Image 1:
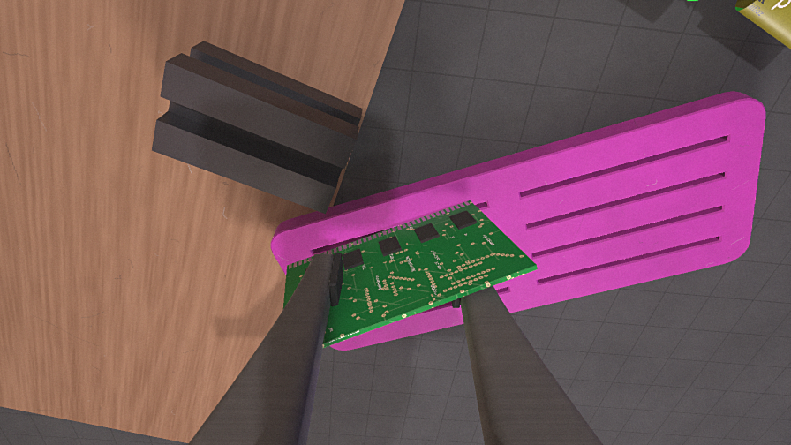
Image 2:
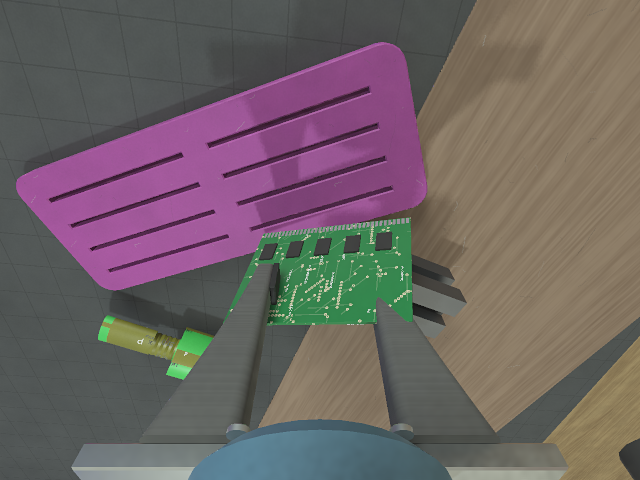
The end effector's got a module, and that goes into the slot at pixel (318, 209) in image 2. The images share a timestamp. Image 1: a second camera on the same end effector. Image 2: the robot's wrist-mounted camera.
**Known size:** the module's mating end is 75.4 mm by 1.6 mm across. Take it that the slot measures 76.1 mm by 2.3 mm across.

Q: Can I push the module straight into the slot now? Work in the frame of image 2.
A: No. Swing the module's rear end 10.8 deg right and 10.3 deg to the near side, pivoting on its leading end. Twist it 2.3 deg counterclockwise, as seen from its rear end. Move the module 6 mm left and 5 mm to the near side. Then push it straight in.
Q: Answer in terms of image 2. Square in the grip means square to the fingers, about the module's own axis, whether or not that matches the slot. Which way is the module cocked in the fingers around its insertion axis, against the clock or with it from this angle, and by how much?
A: Against the clock, 16.9°
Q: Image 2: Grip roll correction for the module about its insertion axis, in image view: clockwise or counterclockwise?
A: clockwise
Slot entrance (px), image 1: [396, 229]
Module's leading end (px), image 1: [380, 233]
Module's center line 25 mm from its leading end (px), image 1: [391, 262]
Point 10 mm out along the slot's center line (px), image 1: [396, 243]
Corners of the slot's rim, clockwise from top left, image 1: [313, 250], [484, 202], [485, 207], [315, 254]
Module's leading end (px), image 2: [332, 227]
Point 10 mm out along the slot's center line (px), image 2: [318, 219]
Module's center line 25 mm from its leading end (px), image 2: [323, 263]
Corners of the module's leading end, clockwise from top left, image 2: [266, 233], [406, 217], [407, 220], [267, 235]
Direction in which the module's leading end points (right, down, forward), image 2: [0.18, -0.68, 0.71]
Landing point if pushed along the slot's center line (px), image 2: [331, 217]
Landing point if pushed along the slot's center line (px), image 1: [380, 220]
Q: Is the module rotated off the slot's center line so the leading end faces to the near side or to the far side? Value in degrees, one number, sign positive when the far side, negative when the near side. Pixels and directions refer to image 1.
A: +10.9
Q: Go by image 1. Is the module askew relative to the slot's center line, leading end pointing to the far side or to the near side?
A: Far side
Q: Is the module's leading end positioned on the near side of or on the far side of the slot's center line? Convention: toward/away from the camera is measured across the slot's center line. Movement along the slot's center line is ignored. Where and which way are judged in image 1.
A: Near side
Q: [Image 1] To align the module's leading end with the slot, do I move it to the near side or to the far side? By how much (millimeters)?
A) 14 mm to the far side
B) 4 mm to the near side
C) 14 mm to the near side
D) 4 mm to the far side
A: D
